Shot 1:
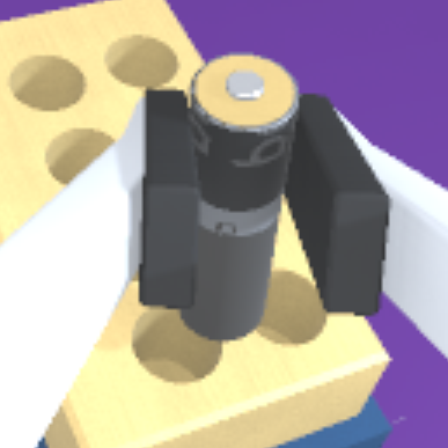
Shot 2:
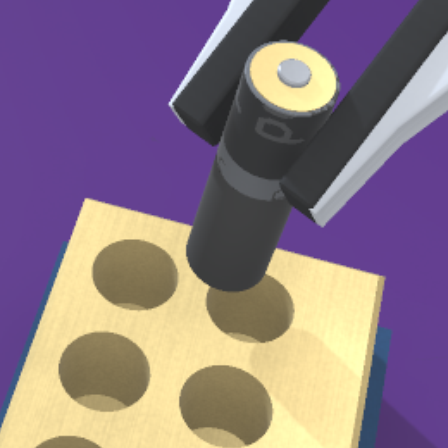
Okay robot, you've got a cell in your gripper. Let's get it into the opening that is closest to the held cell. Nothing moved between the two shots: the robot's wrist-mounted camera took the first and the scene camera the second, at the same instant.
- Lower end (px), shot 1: [220, 304]
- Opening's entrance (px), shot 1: [177, 341]
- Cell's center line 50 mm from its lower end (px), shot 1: [244, 89]
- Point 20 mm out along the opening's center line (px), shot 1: [196, 275]
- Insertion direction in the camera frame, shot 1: [-0.12, 0.67, 0.73]
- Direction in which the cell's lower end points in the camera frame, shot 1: [-0.01, 0.69, 0.72]
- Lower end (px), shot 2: [226, 256]
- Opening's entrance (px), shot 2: [250, 305]
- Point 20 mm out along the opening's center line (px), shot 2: [265, 234]
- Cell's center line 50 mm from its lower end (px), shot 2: [293, 76]
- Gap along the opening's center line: 10.2 mm
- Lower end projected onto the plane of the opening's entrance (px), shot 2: [219, 292]
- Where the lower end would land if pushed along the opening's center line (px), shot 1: [210, 336]
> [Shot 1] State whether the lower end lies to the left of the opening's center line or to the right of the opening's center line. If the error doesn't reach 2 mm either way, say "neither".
Right
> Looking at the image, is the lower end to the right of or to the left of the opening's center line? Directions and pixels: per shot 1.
Right
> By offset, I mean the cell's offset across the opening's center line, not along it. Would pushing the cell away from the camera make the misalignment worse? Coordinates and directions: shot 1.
Yes
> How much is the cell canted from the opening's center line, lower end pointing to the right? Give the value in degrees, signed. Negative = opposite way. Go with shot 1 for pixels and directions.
+7
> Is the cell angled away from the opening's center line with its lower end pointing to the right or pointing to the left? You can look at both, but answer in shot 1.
Right
